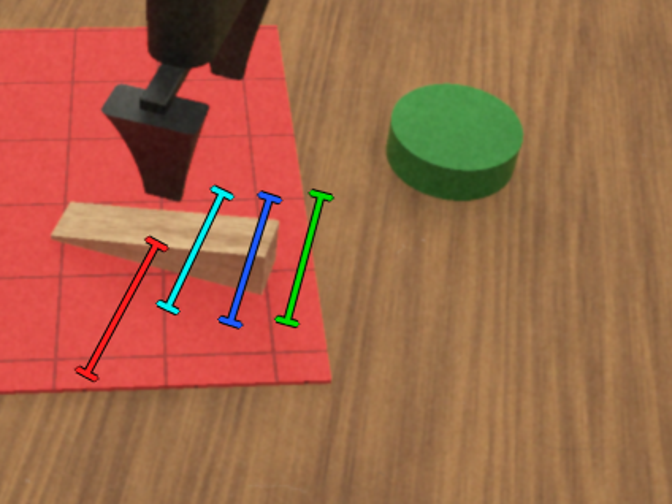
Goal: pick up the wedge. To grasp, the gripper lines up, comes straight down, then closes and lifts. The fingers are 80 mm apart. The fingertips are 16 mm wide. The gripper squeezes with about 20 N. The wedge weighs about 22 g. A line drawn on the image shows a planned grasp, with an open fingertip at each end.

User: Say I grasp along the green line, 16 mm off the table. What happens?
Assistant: The fingers miss it, and close on air.
